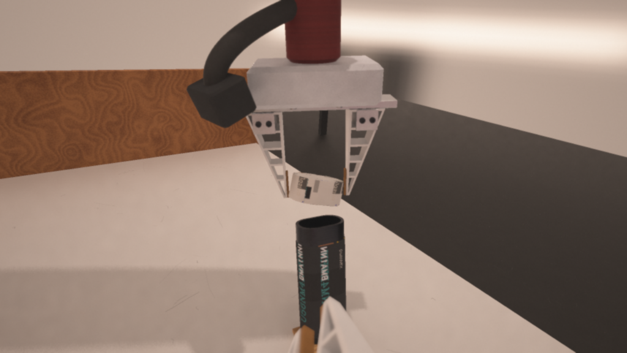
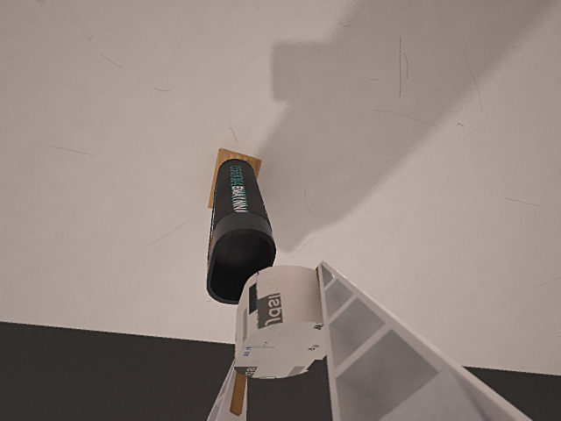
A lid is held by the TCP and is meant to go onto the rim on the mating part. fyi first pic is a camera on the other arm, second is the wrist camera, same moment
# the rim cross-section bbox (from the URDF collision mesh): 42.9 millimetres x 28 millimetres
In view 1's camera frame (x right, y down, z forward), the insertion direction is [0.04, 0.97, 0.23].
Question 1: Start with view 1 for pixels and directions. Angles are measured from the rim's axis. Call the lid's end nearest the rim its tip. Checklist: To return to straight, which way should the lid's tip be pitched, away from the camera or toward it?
The tip should be pitched 5° away from the camera.
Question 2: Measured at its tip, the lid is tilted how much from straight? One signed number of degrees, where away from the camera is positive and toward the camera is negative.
-5°
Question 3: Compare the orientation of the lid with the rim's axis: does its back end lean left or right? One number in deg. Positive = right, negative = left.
13
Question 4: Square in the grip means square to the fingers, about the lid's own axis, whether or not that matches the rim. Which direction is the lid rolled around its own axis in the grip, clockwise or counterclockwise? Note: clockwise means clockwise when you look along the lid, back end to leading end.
counterclockwise
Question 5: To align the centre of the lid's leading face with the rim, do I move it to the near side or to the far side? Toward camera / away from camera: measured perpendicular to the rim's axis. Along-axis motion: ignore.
near side
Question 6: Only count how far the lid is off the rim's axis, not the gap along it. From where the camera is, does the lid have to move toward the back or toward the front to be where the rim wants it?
front
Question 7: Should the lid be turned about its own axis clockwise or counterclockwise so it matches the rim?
clockwise
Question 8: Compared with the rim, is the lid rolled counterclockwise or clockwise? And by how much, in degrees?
2 deg counterclockwise
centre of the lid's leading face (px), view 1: x=314, y=200
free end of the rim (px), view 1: x=319, y=221
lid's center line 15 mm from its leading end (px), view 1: x=317, y=184
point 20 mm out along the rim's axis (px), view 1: x=319, y=199
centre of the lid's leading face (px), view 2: x=278, y=300
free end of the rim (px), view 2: x=241, y=269
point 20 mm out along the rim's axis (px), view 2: x=243, y=302
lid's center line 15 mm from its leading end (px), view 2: x=282, y=336
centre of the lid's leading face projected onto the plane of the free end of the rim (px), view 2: x=273, y=277
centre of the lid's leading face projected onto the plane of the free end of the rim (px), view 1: x=314, y=215
